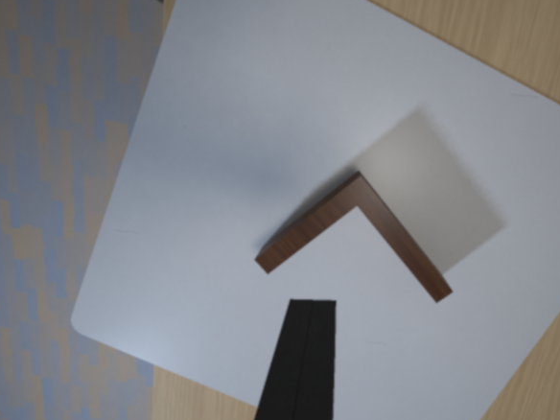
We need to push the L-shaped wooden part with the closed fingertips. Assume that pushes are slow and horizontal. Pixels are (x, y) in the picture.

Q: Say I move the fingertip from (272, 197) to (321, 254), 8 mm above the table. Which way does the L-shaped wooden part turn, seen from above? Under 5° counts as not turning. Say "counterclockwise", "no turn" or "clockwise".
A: counterclockwise
